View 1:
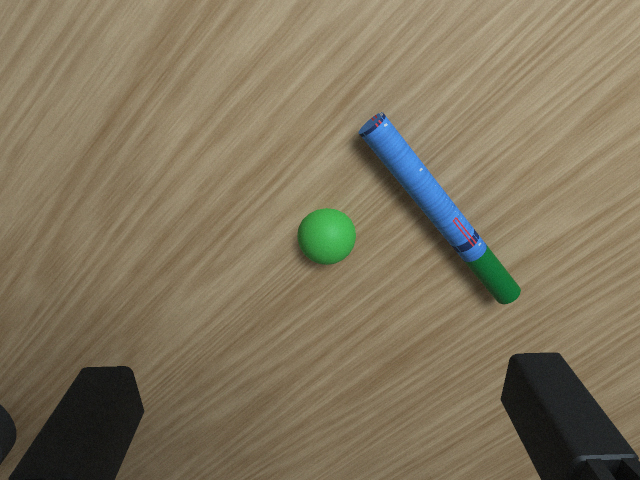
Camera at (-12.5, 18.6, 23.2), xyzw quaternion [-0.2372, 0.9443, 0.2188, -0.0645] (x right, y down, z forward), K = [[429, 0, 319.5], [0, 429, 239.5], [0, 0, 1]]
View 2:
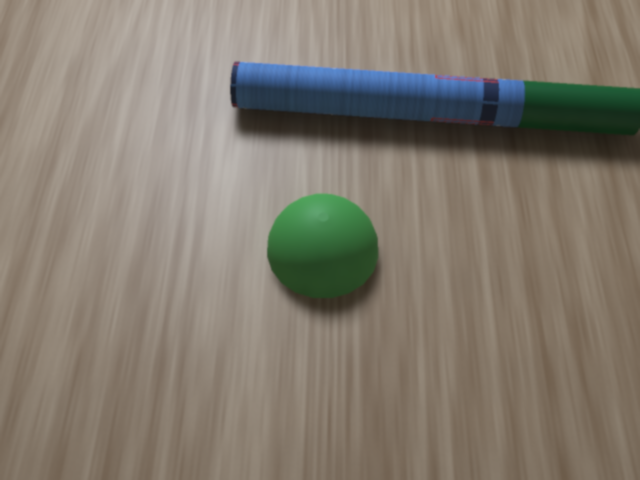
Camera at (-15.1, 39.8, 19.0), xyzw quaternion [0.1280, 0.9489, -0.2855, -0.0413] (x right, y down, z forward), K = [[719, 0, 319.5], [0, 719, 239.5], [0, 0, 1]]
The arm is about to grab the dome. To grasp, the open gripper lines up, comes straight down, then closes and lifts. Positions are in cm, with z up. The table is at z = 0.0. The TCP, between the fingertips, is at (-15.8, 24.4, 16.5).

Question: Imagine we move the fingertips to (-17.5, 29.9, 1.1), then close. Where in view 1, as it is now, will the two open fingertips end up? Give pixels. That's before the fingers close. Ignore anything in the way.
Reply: (232, 263) and (361, 259)

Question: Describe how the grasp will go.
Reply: It slips out of the fingers as they lift.
